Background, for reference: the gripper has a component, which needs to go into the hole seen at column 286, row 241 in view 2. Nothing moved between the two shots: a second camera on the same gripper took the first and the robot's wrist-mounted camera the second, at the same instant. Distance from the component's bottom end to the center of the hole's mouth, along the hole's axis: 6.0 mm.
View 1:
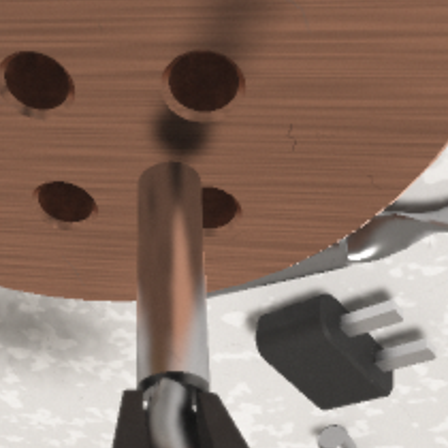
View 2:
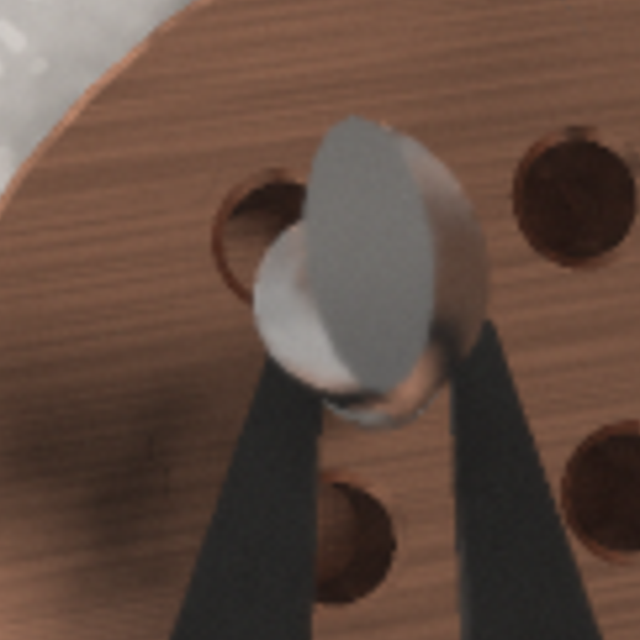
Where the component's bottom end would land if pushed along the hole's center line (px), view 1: (173,159)
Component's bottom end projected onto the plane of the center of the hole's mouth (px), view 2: (369,372)
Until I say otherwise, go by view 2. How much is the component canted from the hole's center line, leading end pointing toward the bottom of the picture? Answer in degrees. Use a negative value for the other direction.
1
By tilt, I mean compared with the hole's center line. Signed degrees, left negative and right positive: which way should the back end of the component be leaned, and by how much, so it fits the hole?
+9°
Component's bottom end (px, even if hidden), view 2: (378,370)
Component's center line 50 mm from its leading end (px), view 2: (375,339)
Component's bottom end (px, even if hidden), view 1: (169,180)
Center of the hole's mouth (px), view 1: (205,212)
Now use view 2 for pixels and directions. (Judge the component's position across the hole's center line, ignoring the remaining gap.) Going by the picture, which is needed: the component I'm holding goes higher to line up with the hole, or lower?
higher
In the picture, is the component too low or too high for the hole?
It's too low in the picture.
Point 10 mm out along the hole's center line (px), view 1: (199,247)
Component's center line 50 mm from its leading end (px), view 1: (173,399)
